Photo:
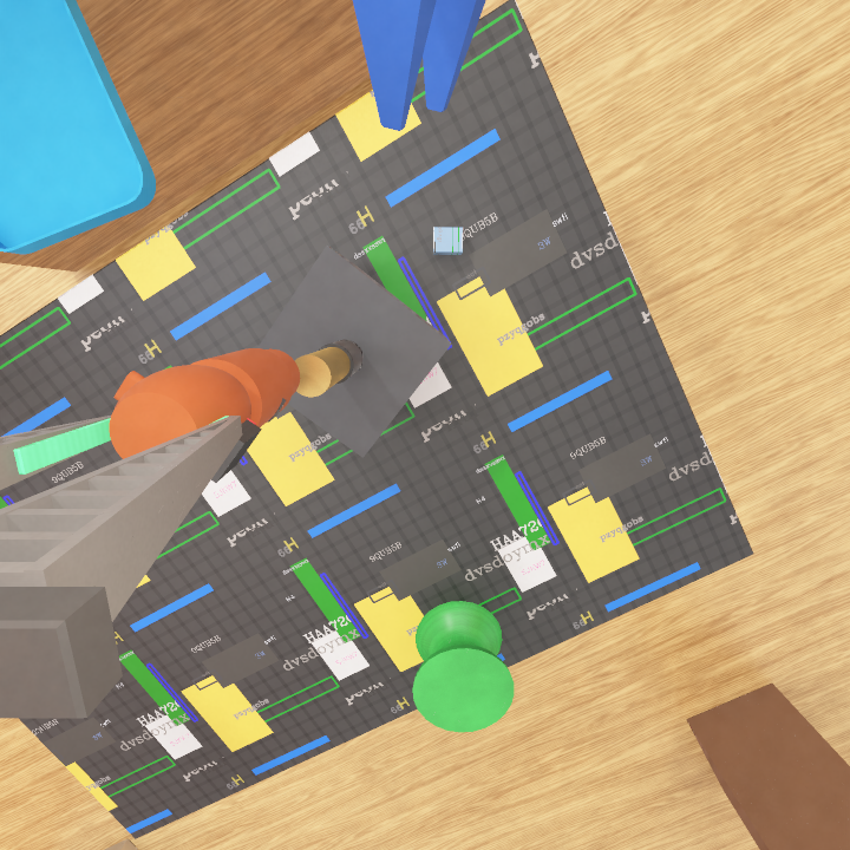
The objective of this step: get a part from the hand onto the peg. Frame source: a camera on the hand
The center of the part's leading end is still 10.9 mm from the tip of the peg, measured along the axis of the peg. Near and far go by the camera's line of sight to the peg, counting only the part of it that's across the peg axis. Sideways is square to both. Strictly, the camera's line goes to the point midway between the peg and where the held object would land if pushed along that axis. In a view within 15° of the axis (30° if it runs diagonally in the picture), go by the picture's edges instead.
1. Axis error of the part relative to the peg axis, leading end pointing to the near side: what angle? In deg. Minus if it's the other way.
-2

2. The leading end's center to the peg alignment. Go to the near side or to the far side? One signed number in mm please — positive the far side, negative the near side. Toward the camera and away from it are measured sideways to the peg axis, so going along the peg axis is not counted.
-13.3

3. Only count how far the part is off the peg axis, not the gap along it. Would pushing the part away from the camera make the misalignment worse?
Yes

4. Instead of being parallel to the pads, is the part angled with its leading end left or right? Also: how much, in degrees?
left, 2 degrees

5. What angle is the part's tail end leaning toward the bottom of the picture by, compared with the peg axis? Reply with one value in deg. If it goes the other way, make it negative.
2
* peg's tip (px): (309, 376)
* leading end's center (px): (273, 375)
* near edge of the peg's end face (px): (328, 367)
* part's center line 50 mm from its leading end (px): (235, 394)
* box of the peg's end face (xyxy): [288, 355, 330, 397]
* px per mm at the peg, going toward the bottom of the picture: 1.9
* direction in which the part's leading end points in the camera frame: [-0.04, -0.25, 0.97]
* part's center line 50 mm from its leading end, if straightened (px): (230, 392)
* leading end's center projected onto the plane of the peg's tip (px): (280, 372)
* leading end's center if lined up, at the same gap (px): (304, 379)
